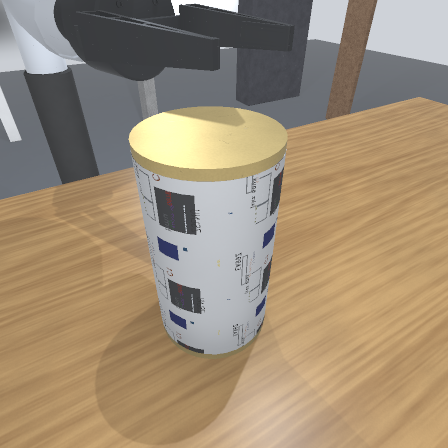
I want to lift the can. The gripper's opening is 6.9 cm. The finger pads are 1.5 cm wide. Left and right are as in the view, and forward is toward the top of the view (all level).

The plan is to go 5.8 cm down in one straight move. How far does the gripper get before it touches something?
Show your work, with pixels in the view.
Path of the gripper's tip: (257, 45) to (252, 136)
Height above the table: 14.0 cm to 8.2 cm
Nothing is in the way.
Answer: All the way
